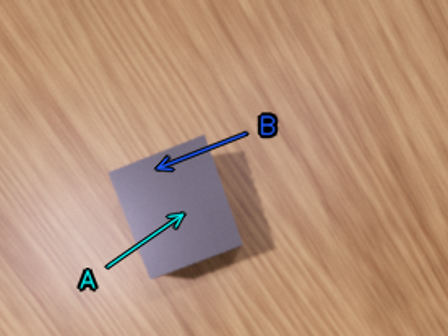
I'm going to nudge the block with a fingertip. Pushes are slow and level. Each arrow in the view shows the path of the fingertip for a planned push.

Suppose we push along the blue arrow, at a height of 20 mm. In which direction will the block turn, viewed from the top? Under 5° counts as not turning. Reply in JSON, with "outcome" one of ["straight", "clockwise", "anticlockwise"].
{"outcome": "anticlockwise"}
